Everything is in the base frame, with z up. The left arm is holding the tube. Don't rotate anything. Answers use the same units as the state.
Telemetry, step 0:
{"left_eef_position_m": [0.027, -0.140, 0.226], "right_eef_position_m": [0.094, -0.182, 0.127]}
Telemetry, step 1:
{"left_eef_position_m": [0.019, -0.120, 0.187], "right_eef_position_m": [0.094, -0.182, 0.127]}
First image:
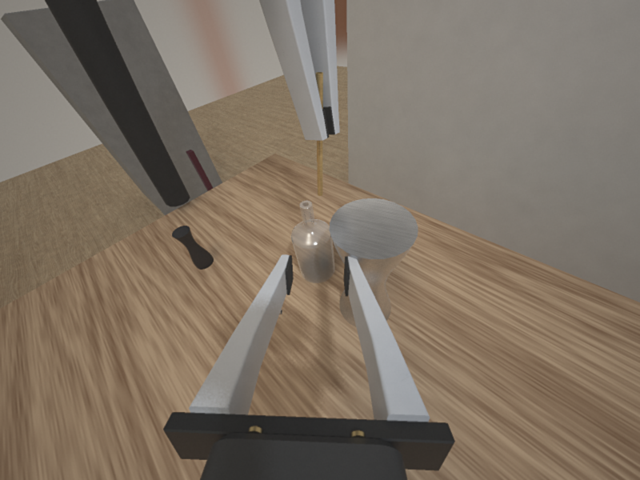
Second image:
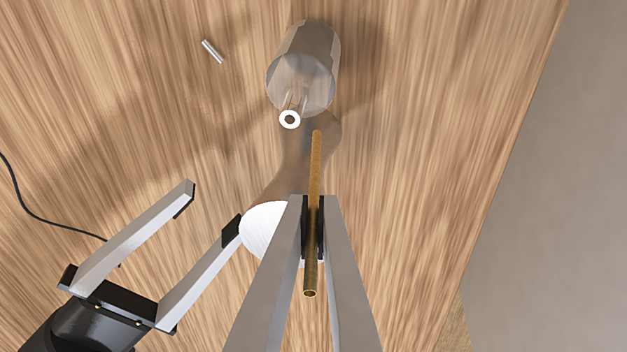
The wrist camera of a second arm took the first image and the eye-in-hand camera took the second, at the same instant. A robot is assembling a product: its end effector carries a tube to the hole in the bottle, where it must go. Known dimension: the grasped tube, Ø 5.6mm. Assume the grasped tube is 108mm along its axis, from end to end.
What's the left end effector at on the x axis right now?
0.019
